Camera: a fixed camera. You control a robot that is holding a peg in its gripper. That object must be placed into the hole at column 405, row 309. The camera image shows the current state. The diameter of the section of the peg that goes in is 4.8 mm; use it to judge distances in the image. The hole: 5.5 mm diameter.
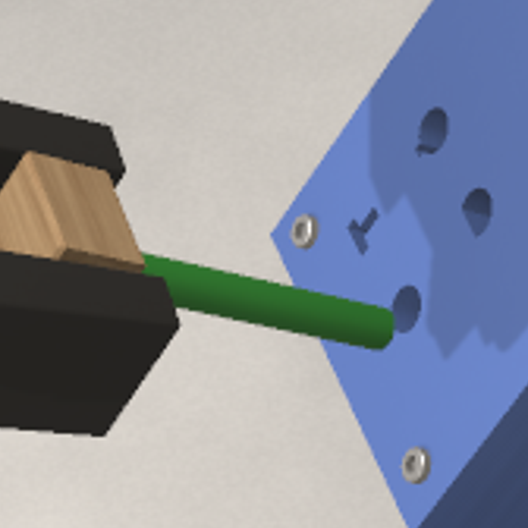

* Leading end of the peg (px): [382, 329]
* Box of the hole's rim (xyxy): [391, 285, 421, 333]
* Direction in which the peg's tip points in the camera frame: [0.67, 0.11, 0.74]
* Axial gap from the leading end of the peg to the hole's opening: 7 mm
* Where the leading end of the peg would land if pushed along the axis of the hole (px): [435, 341]
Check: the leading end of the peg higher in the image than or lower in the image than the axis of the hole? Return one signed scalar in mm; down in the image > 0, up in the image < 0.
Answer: 3
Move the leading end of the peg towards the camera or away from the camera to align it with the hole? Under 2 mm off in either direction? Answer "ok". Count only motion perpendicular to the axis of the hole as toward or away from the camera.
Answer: Away
